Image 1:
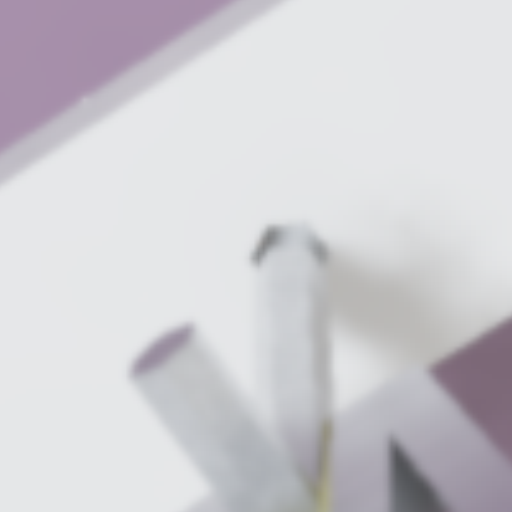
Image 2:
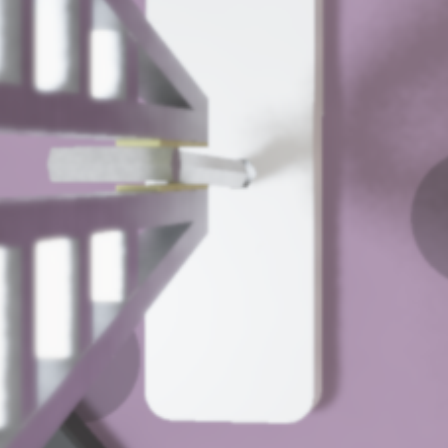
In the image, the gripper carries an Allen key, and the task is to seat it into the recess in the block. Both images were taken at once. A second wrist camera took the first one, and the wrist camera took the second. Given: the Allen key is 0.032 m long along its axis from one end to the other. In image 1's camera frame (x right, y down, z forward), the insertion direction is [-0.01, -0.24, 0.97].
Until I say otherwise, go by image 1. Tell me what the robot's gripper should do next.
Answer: It's lined up and straight, so guide it straight in.
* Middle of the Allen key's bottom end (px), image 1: [289, 276]
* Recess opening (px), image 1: [290, 257]
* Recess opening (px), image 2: [239, 173]
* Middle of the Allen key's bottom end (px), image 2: [233, 173]
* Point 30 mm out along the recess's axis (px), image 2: [164, 173]
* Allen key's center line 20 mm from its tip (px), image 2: [186, 168]
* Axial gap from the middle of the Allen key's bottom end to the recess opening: 3 mm
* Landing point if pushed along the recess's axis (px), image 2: [238, 173]
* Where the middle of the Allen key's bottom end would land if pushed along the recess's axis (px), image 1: [289, 257]
